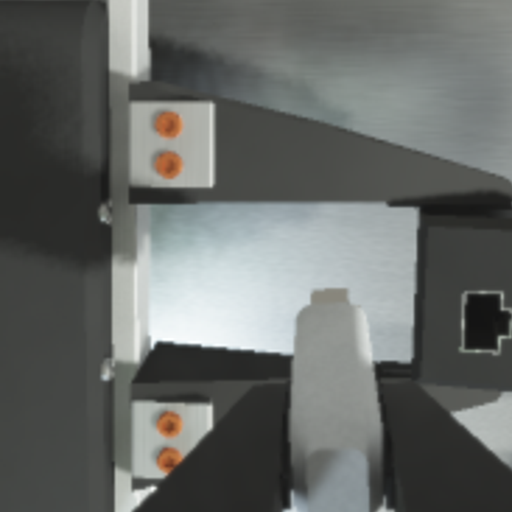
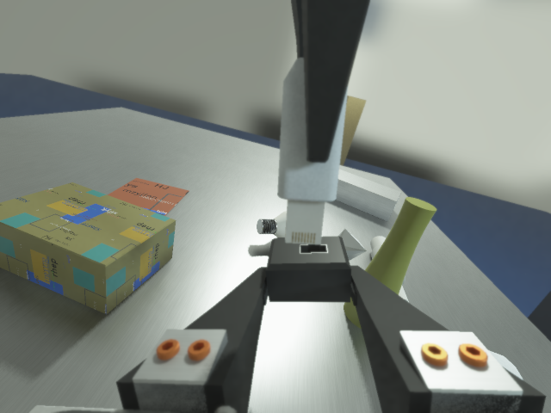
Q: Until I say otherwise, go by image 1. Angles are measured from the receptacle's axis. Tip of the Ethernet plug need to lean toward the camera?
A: No
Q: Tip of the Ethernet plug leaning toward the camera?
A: Yes
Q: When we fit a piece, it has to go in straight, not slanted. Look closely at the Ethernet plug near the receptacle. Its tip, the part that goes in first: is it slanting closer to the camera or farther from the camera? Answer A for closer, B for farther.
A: A
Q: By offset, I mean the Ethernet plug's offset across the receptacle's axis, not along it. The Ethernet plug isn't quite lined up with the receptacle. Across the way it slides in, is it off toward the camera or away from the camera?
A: toward
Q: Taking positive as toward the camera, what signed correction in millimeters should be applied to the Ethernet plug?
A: -2 mm
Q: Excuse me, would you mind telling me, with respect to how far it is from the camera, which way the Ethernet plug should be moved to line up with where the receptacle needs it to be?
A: Farther from the camera
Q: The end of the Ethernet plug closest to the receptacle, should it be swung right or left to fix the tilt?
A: It should be swung right.
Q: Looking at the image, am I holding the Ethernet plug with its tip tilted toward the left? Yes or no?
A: Yes
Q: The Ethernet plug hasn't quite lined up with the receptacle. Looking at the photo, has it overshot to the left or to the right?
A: It has overshot to the left.
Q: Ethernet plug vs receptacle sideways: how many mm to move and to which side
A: 28 mm, right
